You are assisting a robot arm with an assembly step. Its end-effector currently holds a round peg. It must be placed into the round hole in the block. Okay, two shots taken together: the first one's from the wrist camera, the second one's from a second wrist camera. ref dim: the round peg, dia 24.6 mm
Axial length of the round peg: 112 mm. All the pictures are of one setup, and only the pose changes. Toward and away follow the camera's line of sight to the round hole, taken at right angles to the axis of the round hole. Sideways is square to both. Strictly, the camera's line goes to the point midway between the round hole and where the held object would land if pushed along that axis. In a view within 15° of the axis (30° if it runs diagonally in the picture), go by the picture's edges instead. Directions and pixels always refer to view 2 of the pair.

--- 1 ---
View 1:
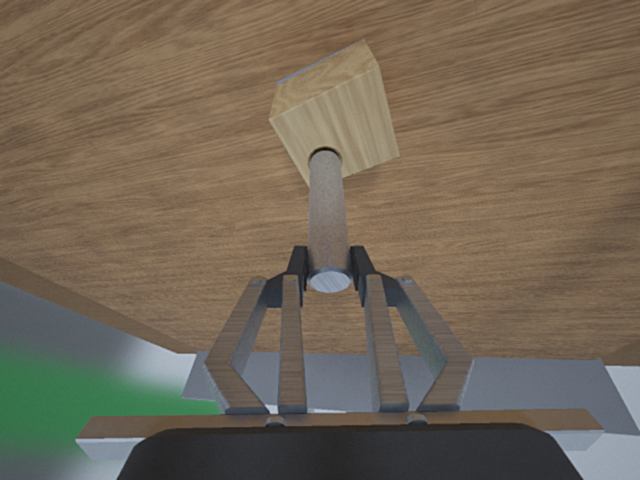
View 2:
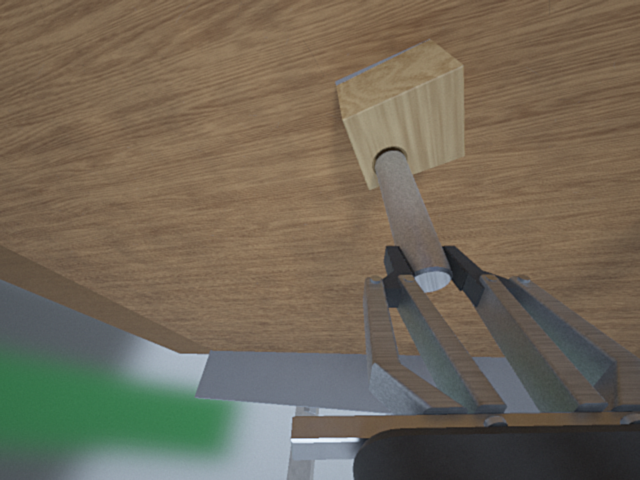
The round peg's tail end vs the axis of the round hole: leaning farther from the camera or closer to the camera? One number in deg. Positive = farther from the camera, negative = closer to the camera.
0

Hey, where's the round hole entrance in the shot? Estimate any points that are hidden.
[389, 162]

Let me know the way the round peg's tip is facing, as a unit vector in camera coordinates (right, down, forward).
[-0.01, -0.76, 0.64]

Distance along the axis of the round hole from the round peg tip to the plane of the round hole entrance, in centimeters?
0.2 cm

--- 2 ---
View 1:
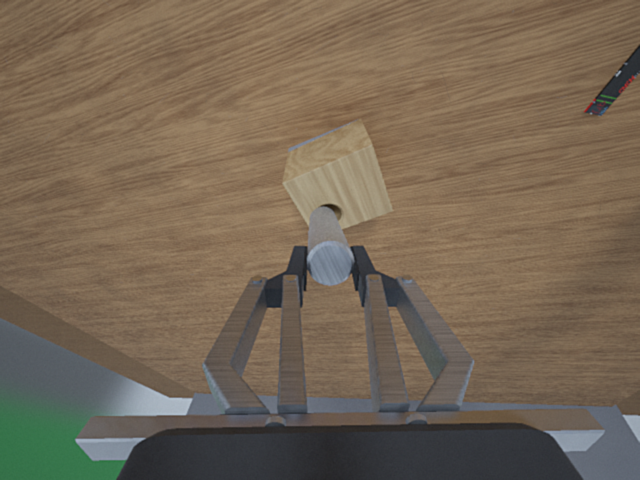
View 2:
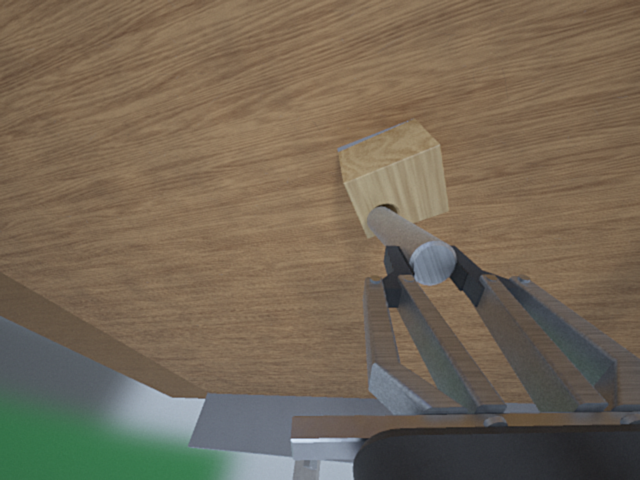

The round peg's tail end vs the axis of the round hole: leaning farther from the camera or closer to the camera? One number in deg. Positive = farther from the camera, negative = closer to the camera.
-22

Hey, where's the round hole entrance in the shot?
[384, 216]

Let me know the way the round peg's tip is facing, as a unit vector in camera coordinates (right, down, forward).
[-0.03, -0.29, 0.96]

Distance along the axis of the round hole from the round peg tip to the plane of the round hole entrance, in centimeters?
0.6 cm

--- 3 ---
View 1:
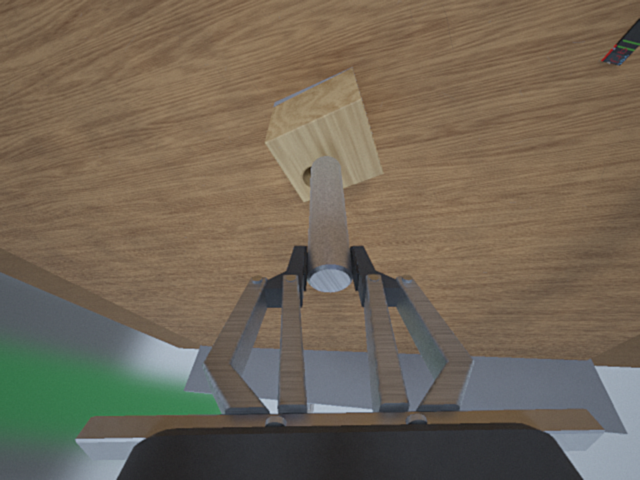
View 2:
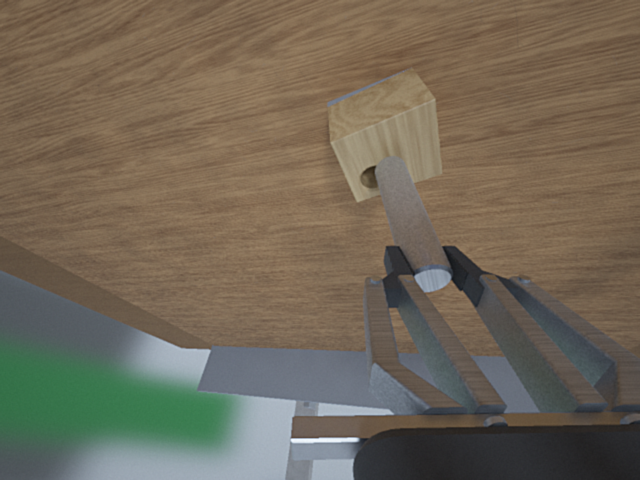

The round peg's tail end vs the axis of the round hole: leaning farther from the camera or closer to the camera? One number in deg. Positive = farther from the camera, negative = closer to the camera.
-3

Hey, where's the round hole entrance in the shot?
[374, 178]

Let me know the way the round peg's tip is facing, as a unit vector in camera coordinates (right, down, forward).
[-0.01, -0.73, 0.68]

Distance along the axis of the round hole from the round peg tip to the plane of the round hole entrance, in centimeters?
1.0 cm

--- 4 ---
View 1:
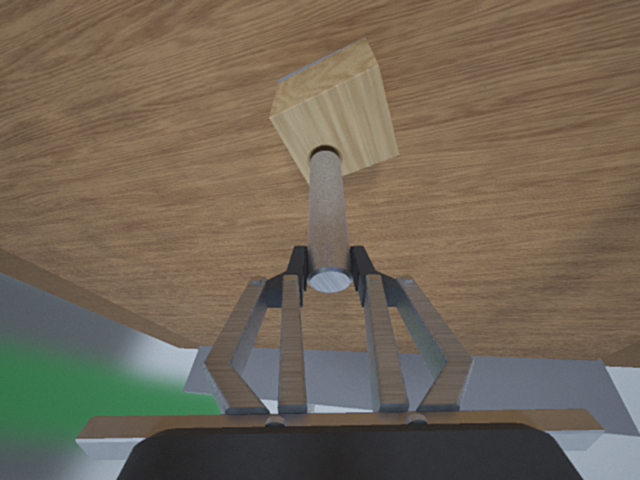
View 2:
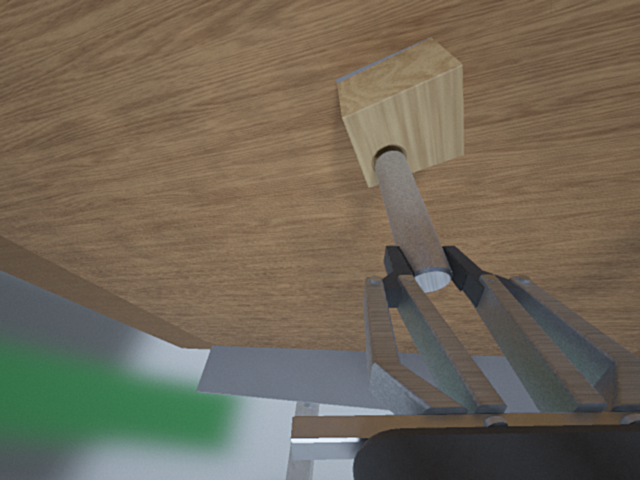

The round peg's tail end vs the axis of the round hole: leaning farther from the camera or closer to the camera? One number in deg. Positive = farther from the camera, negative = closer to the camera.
0

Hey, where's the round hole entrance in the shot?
[389, 160]

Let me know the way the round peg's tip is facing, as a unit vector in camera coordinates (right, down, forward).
[-0.01, -0.76, 0.64]

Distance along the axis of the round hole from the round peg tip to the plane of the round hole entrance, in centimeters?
0.4 cm
